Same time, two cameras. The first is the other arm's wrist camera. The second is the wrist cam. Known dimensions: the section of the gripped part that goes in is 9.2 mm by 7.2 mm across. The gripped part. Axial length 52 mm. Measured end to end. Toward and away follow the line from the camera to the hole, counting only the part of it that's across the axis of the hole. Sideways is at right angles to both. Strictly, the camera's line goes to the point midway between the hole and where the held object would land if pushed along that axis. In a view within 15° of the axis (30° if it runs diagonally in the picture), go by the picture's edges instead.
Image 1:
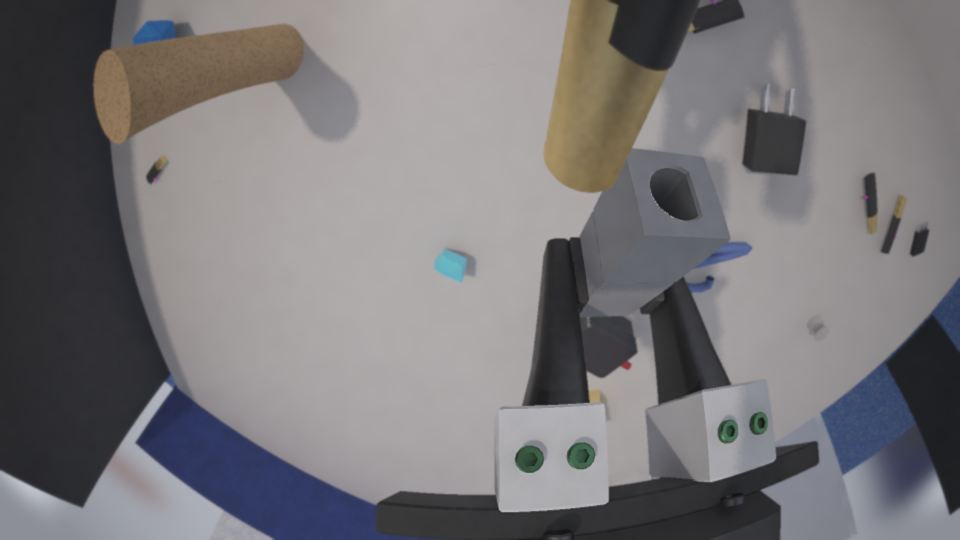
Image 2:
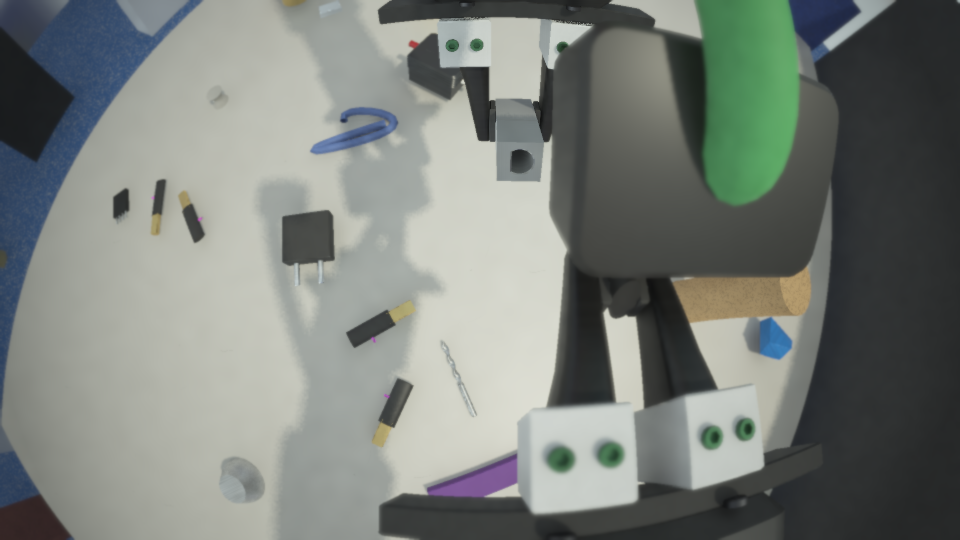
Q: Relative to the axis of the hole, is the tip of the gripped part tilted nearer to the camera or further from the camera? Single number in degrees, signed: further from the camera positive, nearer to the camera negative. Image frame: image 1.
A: 0
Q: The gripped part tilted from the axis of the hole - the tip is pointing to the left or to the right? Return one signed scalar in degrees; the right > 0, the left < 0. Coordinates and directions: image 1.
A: 0
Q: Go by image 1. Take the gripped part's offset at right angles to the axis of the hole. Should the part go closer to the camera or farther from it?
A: Farther
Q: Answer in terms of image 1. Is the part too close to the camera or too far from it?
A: Too close
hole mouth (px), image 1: (678, 191)
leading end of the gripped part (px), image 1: (583, 160)
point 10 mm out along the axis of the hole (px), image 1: (710, 149)
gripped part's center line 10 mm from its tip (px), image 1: (606, 92)
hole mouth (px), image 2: (519, 162)
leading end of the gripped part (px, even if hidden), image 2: (578, 169)
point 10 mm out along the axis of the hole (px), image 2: (521, 178)
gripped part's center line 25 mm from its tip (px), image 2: (597, 219)
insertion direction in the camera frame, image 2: [0.02, -0.73, 0.68]
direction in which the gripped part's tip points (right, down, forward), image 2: [0.01, -0.73, 0.68]
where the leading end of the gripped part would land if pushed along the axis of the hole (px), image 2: (573, 156)
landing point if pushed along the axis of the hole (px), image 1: (567, 203)
